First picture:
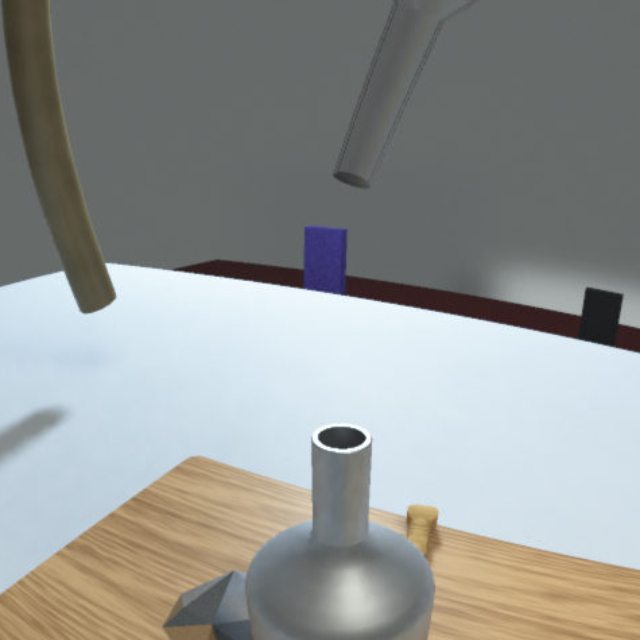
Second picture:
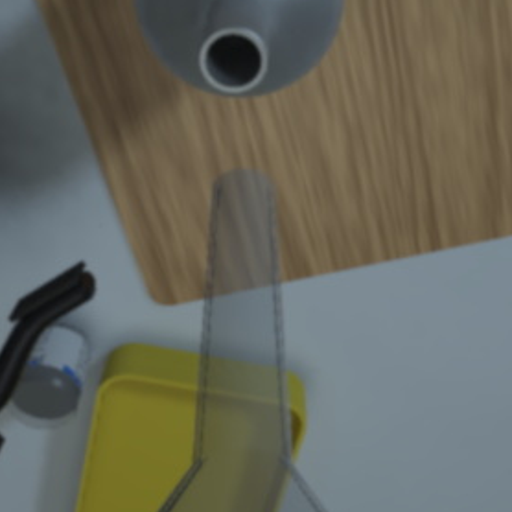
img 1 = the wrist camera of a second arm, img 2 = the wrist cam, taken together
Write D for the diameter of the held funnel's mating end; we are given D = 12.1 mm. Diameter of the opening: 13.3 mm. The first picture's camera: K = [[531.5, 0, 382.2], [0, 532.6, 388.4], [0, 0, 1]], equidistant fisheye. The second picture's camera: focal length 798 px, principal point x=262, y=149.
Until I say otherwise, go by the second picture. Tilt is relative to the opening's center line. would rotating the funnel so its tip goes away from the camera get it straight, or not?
yes
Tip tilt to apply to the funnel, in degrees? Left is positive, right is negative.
-2°
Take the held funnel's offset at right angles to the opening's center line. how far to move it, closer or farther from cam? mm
farther, 3 mm
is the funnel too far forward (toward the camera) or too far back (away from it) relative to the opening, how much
too far forward, 3 mm
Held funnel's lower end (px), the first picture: x=351, y=180
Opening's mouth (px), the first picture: x=341, y=437
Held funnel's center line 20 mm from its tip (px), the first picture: x=381, y=104
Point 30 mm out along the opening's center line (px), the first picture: x=344, y=329
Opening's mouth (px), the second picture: x=233, y=61
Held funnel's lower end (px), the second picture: x=243, y=188
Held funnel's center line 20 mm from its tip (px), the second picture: x=243, y=299
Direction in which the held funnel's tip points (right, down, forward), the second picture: [-0.01, -0.74, 0.67]
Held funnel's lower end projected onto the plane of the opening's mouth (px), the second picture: x=249, y=51
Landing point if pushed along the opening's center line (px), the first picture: x=343, y=429
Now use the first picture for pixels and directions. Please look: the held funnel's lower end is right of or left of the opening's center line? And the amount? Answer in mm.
0 mm
